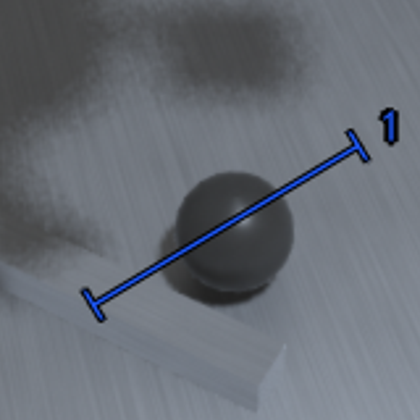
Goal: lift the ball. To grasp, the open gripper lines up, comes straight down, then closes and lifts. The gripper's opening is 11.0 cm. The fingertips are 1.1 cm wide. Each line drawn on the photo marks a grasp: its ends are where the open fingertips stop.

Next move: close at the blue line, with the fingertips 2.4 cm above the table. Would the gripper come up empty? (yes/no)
no
